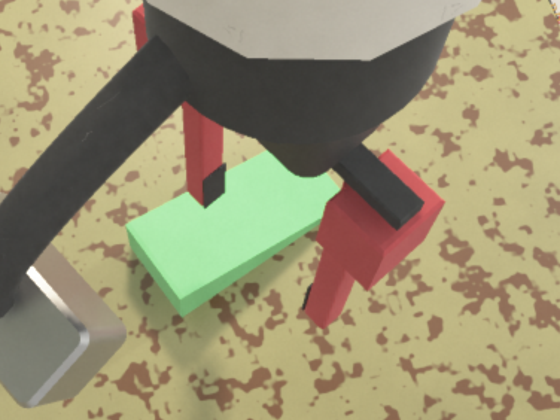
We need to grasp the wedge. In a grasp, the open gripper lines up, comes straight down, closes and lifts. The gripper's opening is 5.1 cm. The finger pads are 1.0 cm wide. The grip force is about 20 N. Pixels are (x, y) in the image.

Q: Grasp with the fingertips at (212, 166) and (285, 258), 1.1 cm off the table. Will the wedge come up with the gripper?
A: Yes
